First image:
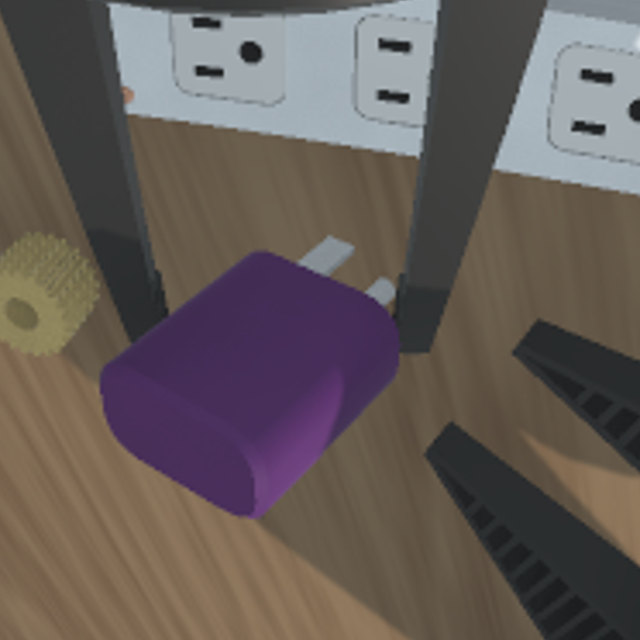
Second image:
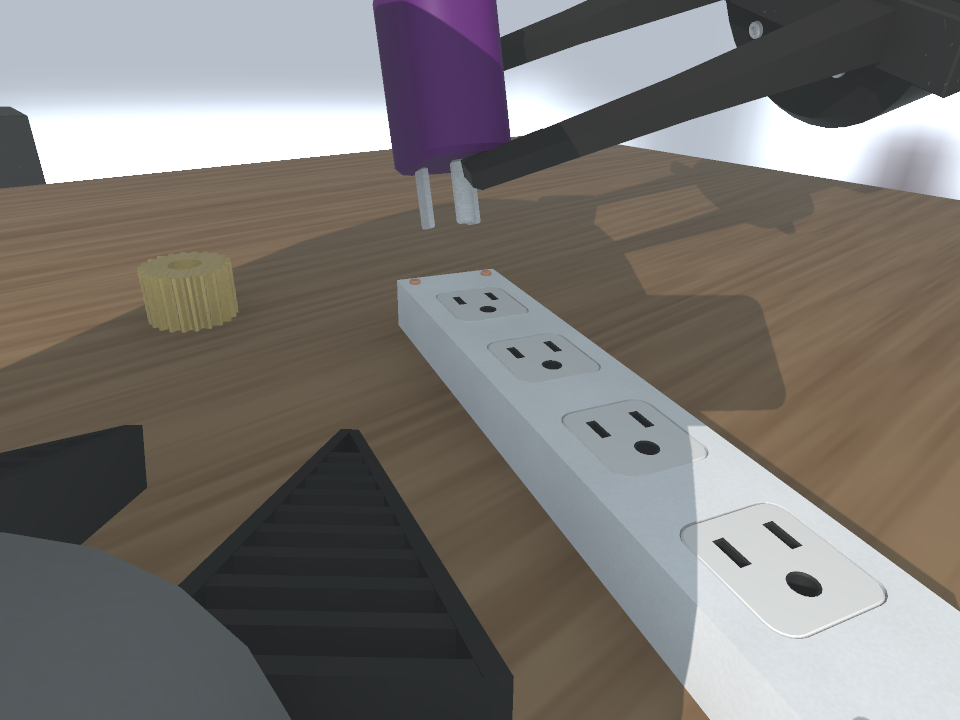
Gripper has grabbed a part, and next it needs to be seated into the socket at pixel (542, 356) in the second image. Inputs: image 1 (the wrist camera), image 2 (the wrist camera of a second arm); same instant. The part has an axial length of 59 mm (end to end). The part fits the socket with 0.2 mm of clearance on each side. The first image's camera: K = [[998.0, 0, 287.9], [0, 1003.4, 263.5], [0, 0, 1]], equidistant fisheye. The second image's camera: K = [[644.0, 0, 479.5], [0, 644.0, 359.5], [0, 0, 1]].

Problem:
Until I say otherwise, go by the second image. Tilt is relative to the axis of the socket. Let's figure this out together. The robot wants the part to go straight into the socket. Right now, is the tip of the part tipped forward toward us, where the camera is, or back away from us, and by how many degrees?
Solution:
Forward toward us, 17 degrees.
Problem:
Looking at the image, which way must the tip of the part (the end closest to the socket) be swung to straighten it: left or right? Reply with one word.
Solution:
left
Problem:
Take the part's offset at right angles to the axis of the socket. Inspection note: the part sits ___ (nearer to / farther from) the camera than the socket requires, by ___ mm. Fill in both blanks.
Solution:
Nearer to, 11 mm
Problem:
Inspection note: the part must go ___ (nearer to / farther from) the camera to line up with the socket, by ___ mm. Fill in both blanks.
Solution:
Farther from, 11 mm
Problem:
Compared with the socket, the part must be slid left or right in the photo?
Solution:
Right
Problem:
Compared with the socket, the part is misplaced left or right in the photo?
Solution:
Left
